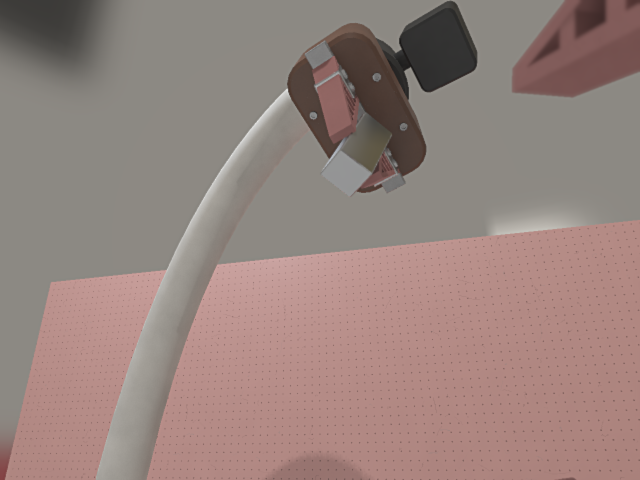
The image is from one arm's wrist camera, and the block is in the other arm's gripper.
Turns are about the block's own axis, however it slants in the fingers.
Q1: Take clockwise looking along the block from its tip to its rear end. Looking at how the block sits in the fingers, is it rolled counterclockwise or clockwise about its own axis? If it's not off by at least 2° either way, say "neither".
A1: counterclockwise
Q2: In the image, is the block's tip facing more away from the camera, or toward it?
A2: toward
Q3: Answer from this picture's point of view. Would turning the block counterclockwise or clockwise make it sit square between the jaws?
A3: clockwise
